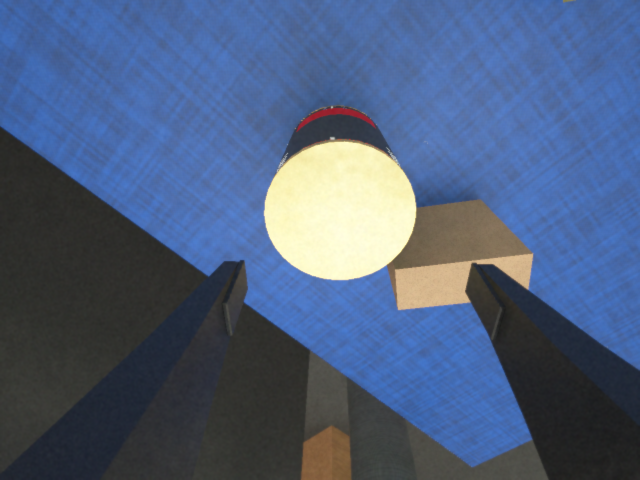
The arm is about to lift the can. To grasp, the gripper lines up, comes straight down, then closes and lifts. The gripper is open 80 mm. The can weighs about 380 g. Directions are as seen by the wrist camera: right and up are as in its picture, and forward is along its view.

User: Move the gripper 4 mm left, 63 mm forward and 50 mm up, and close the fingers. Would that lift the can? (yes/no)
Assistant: yes
